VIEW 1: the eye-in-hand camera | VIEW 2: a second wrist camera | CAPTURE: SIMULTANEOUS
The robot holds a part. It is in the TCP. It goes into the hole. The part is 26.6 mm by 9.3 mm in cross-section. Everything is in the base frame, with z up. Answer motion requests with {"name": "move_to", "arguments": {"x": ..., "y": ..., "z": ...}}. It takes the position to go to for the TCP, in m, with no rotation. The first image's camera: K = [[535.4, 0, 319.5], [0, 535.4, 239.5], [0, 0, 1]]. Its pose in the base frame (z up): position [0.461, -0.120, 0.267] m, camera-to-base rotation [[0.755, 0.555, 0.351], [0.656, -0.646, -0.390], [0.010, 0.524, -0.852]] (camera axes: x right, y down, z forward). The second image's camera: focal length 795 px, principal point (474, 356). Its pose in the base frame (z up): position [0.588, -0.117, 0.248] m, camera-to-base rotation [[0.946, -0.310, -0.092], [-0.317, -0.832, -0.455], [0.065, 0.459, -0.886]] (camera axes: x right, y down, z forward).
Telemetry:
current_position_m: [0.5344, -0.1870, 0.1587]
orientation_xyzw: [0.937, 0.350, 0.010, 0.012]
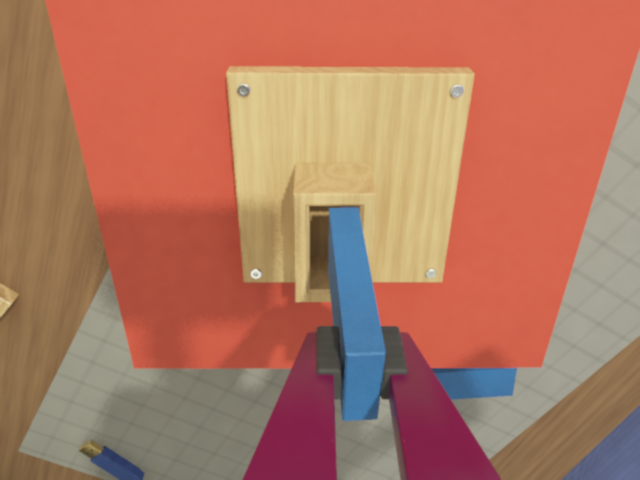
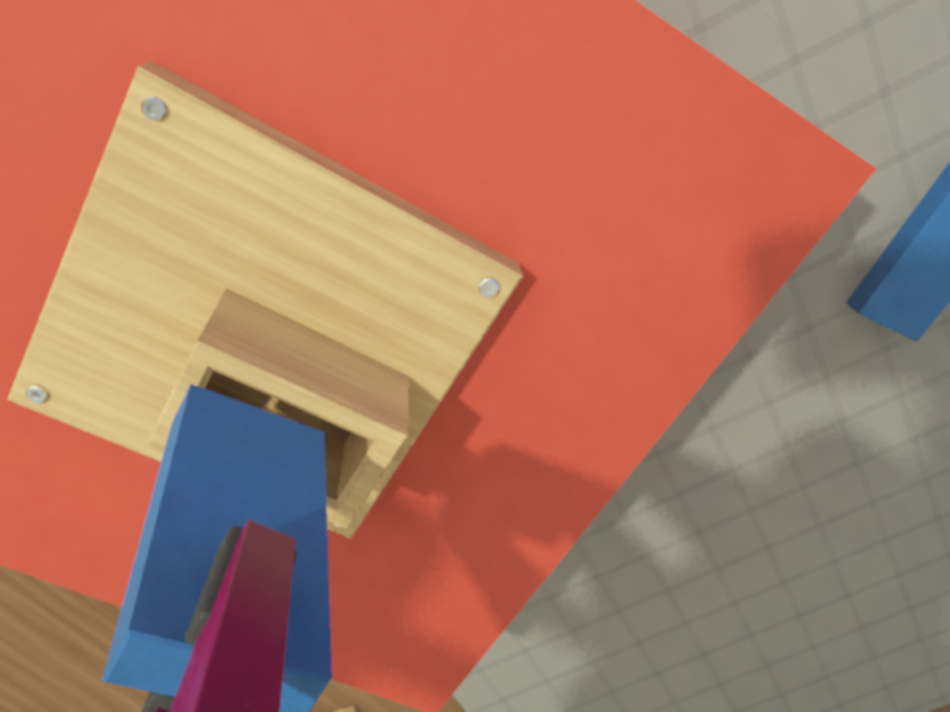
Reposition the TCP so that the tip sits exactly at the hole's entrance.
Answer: {"name": "move_to", "arguments": {"x": 0.5365, "y": -0.1936, "z": 0.1561}}
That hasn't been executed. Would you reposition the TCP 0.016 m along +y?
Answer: {"name": "move_to", "arguments": {"x": 0.5344, "y": -0.1710, "z": 0.1587}}
